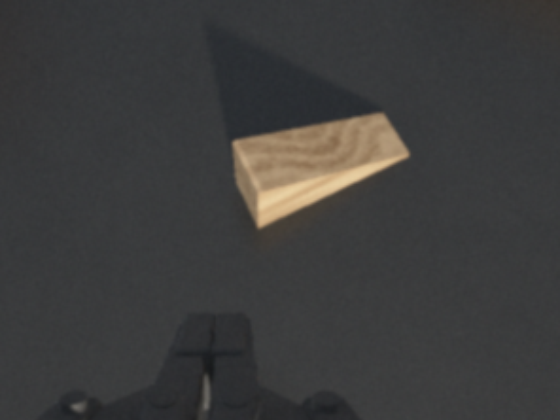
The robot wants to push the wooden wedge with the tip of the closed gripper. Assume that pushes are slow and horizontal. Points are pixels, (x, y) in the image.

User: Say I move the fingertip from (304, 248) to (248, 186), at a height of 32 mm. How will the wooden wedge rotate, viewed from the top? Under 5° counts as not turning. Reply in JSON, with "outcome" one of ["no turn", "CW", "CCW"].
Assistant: {"outcome": "CW"}
